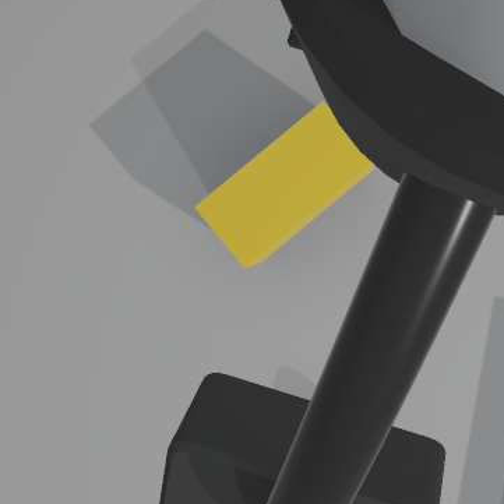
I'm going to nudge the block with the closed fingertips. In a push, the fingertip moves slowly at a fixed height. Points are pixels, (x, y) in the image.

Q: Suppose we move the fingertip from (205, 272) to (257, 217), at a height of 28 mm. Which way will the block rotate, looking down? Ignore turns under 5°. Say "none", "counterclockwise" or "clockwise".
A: none
